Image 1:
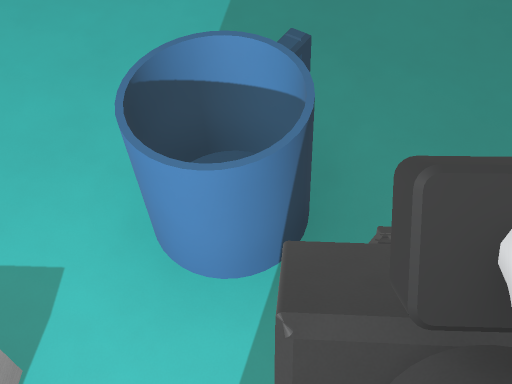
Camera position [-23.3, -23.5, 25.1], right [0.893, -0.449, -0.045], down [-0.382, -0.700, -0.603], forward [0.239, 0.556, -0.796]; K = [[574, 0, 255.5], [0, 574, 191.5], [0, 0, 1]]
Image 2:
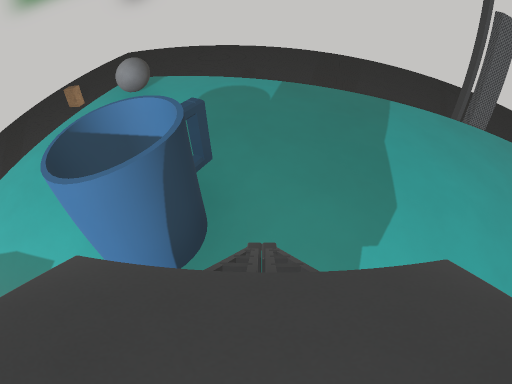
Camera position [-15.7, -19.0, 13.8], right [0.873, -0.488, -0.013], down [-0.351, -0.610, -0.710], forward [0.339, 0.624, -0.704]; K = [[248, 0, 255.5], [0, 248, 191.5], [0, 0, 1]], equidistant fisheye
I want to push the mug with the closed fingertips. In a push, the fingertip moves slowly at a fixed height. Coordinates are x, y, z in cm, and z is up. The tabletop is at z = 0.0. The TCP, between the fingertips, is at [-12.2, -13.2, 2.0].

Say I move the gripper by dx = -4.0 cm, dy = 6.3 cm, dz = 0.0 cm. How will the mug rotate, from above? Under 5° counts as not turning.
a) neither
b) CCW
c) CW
a

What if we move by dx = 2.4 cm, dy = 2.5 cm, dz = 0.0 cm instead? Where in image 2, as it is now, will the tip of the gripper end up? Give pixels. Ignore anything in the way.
[275, 212]

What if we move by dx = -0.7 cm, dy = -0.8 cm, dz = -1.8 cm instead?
[257, 289]

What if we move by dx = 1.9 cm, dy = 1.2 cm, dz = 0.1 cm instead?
[279, 228]

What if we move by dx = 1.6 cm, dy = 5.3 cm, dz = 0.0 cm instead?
[244, 189]
